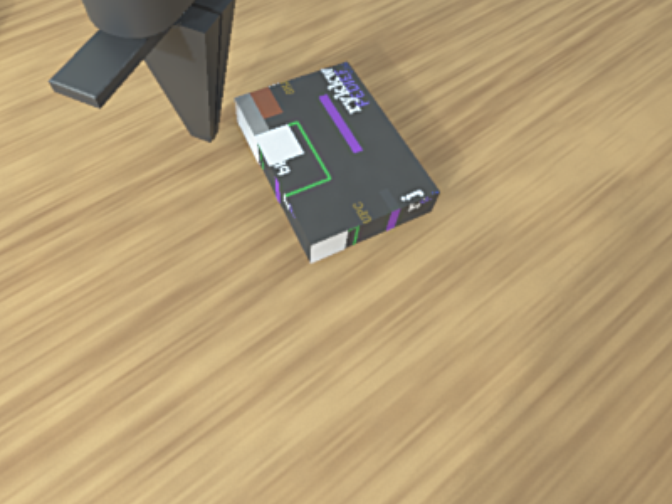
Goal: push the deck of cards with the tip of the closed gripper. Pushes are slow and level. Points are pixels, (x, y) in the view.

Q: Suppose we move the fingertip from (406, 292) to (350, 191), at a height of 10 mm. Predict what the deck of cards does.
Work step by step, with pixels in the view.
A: In the view, it goes mostly up.
The center of mass is at (330, 153).
The push's line passes through the center of mass.
Pushing up, through the center of mass, slides it with almost no turn.
Answer: It slides along with almost no turn.
